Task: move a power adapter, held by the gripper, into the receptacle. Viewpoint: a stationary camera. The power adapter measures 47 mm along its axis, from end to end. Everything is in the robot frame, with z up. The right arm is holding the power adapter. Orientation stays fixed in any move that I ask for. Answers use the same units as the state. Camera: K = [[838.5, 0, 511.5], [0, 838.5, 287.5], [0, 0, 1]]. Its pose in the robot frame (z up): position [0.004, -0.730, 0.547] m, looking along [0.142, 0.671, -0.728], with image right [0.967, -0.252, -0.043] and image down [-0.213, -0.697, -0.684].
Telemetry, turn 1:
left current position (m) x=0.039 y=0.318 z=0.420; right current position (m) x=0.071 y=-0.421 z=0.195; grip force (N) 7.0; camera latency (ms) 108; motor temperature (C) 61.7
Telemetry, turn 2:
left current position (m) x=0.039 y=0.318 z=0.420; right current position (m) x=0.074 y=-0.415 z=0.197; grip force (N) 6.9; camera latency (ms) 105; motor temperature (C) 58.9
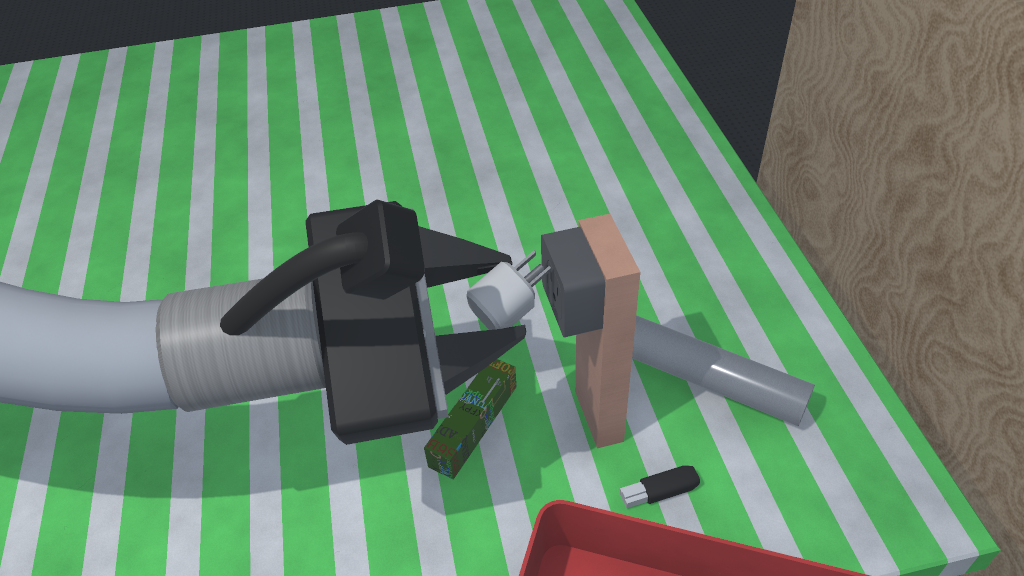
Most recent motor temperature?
58.9 C
